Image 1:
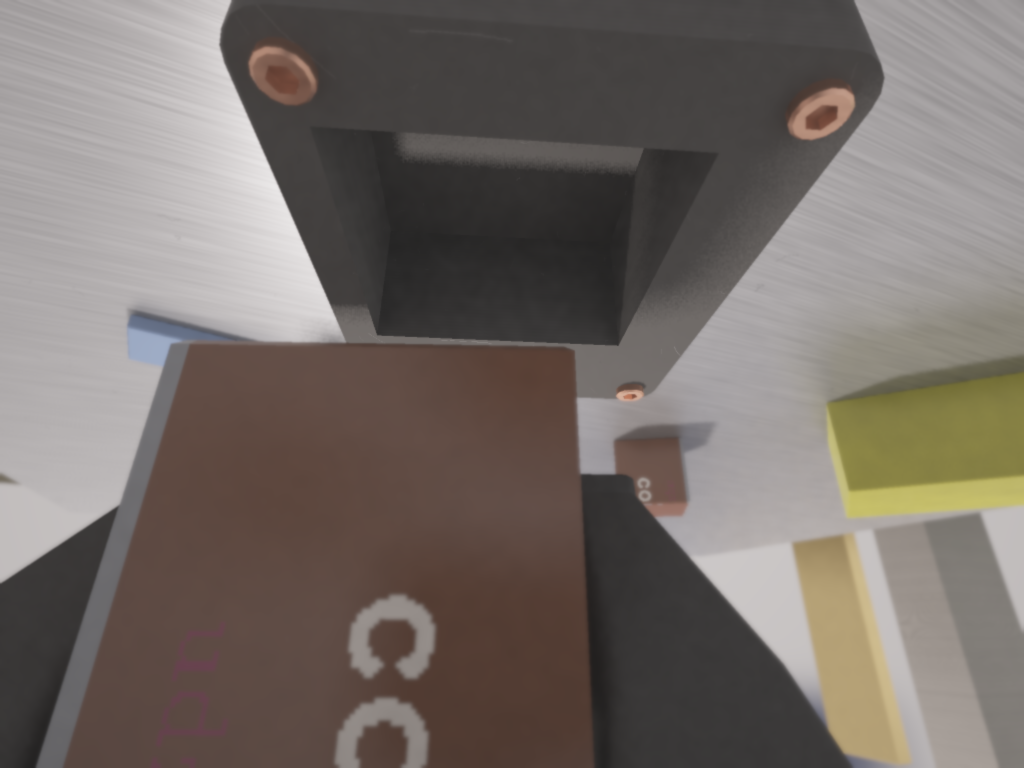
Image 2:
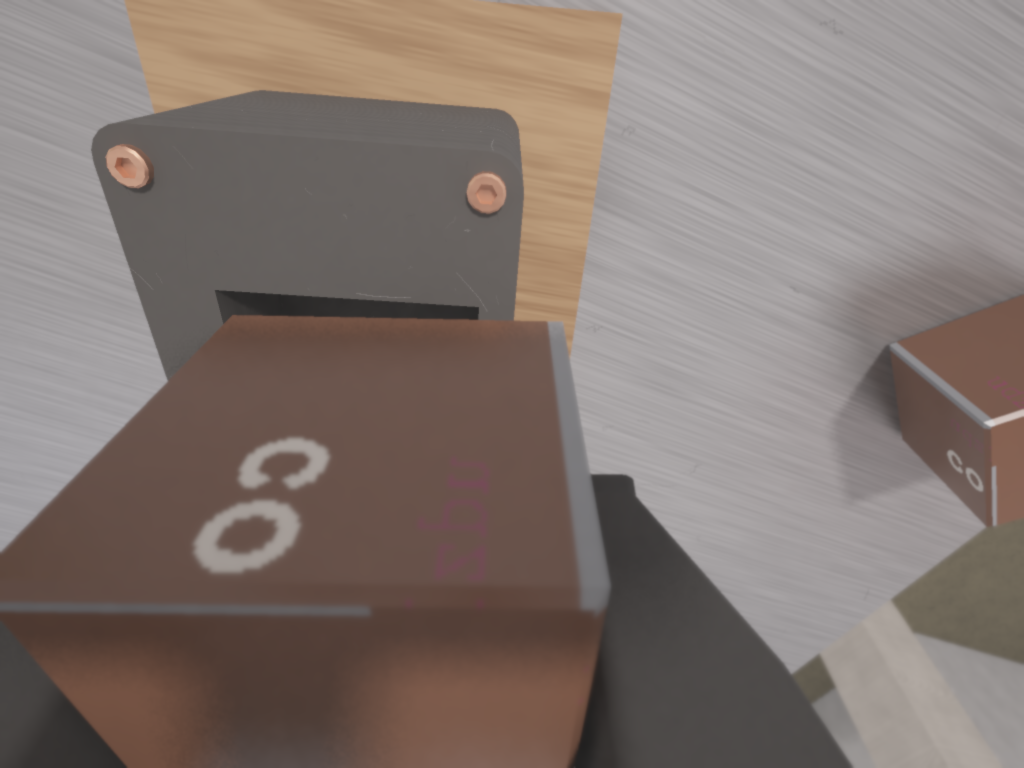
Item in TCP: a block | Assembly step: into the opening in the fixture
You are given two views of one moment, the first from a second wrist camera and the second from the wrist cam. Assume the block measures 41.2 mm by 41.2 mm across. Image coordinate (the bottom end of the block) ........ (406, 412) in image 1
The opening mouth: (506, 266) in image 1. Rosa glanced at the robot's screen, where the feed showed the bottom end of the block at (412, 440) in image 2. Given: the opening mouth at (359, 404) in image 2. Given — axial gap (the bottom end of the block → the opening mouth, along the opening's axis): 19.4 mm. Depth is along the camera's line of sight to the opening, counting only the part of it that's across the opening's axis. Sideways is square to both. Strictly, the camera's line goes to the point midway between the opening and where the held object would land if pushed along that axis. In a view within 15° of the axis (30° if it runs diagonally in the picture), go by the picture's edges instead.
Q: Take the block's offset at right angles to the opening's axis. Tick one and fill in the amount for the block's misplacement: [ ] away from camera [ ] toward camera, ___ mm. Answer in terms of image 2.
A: Toward camera, 12 mm

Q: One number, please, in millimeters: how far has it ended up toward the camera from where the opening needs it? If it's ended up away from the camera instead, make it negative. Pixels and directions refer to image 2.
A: +12 mm

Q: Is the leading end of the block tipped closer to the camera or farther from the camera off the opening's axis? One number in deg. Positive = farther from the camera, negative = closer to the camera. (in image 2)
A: 0

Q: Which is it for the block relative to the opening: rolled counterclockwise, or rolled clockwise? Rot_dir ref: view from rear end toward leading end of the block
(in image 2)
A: counterclockwise

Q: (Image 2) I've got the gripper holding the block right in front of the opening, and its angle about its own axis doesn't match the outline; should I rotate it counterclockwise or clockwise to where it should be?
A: Rotate it 3° clockwise.
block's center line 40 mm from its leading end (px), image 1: (372, 761)
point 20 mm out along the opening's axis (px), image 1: (504, 396)
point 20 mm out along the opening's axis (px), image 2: (328, 480)
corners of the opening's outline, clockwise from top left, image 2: (214, 289), (479, 307), (471, 493), (263, 483)
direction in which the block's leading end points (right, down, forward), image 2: [0.00, -0.55, 0.83]
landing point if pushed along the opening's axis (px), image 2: (429, 371)
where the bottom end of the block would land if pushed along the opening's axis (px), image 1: (418, 295)
